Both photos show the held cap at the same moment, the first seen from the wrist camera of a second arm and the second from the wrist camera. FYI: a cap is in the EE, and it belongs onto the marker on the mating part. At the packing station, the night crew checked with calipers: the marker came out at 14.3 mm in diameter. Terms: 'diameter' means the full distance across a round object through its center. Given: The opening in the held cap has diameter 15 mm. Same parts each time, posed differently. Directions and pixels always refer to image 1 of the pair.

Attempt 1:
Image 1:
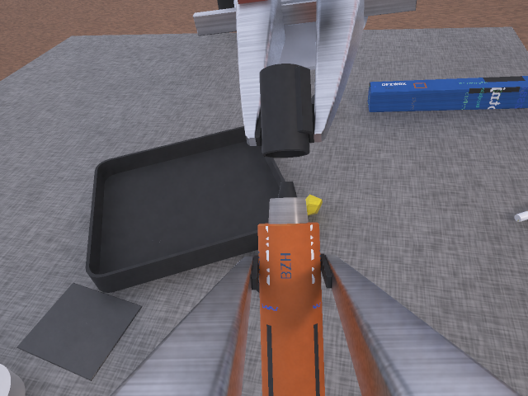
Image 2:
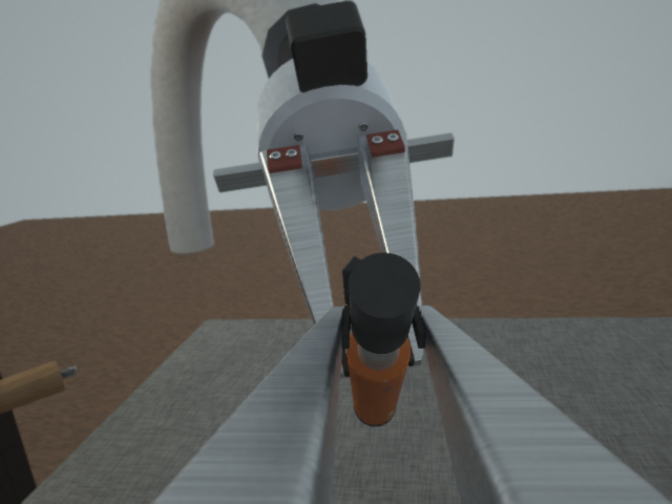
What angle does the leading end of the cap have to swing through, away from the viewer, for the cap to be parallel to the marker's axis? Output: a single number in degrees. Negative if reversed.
0
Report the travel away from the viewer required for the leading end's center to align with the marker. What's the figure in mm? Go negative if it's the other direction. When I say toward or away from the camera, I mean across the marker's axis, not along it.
-0.2
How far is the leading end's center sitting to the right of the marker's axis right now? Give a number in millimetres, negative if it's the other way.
-0.1
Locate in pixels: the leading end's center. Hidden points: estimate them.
[286, 154]
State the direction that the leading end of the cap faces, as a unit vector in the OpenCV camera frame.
[0.04, 1.00, -0.05]

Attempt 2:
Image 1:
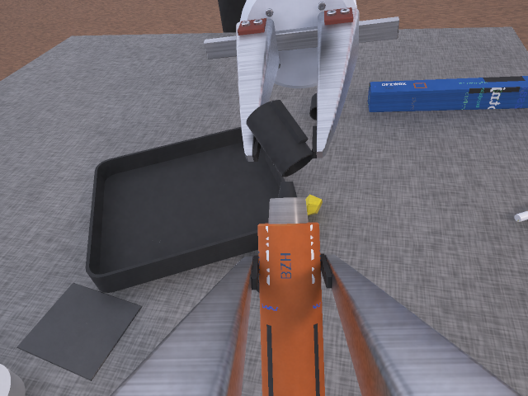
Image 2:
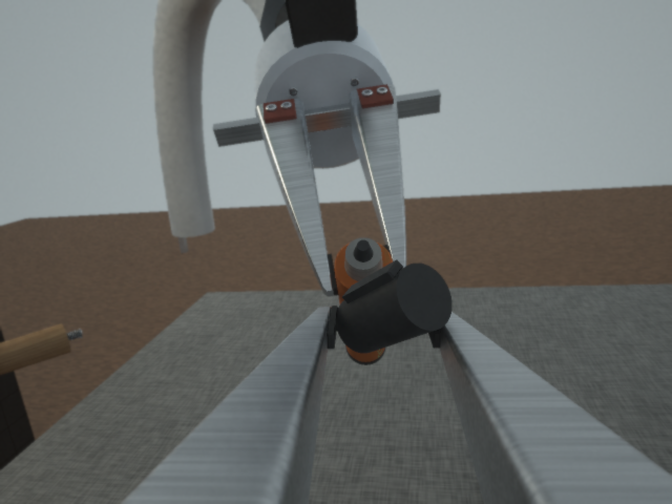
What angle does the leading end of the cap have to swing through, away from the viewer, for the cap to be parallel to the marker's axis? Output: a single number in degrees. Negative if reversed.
8
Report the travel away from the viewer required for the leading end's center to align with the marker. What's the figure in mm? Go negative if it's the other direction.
-31.4
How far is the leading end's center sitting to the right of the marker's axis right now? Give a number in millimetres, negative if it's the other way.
4.7
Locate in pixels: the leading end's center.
[298, 166]
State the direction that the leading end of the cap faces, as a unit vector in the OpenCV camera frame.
[0.54, 0.82, -0.20]
